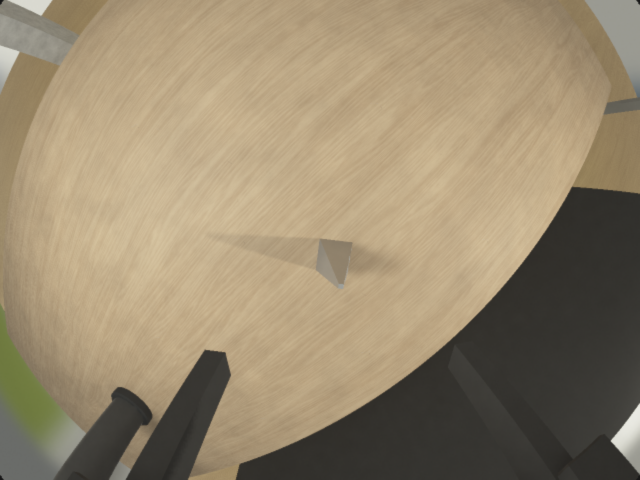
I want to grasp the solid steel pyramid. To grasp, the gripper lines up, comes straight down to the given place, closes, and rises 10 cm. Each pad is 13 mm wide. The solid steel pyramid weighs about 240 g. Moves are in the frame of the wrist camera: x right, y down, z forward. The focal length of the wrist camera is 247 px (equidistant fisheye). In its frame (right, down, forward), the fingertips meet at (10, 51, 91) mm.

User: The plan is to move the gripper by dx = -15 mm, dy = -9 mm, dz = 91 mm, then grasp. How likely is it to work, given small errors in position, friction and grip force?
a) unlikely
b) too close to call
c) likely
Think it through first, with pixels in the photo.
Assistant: Open fingertips: (250, 294) and (375, 294)
Their height above the table: 64 mm
Way in: clear.
Between the pads: nothing. They close 2 mm to the side of it.
Answer: a

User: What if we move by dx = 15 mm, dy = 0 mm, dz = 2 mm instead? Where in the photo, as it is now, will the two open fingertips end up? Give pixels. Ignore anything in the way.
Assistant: (264, 363) and (474, 347)

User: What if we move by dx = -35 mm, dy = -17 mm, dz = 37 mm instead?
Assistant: (192, 299) and (361, 302)

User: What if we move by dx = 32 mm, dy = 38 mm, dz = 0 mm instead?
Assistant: (306, 432) and (486, 404)

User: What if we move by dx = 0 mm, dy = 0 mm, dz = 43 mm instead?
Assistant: (254, 328) and (416, 325)
